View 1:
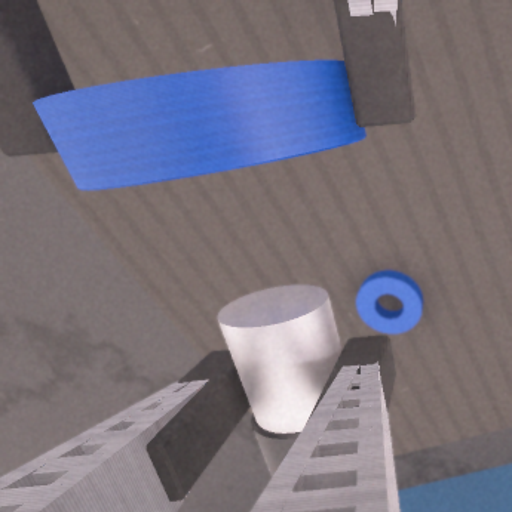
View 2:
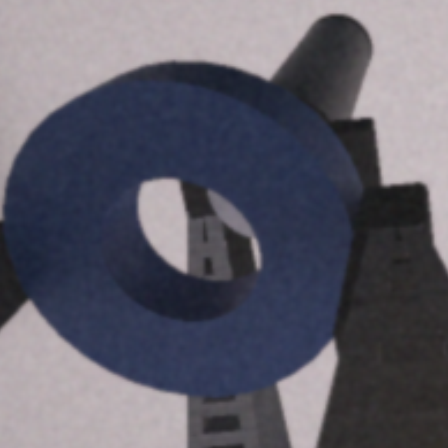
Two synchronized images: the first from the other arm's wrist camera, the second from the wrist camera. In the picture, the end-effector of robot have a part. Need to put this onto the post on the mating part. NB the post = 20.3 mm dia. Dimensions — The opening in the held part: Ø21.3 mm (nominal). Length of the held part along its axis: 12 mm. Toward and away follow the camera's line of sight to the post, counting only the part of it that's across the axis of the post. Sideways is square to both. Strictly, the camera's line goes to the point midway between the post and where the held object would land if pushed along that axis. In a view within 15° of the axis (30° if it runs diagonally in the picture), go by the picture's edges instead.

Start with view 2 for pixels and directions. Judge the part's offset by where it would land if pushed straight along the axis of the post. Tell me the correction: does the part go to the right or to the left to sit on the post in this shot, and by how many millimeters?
To the right, 5.2 millimeters
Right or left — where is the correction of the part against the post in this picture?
Right
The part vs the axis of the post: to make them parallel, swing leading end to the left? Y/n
yes
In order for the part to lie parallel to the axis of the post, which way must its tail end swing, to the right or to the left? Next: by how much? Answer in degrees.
right, 3.4°
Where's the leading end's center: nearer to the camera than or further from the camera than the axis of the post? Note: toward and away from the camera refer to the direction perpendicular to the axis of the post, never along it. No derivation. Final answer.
nearer
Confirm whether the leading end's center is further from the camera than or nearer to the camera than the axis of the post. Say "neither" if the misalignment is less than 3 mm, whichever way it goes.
nearer
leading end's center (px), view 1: x=235, y=159
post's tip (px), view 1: x=274, y=304
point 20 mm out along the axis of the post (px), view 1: x=241, y=197
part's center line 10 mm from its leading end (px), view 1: x=212, y=96
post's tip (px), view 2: x=263, y=190
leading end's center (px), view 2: x=210, y=217
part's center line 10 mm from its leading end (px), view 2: x=185, y=247
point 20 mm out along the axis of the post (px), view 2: x=238, y=238
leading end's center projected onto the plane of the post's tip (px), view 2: x=248, y=158
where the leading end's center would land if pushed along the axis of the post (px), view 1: x=276, y=292
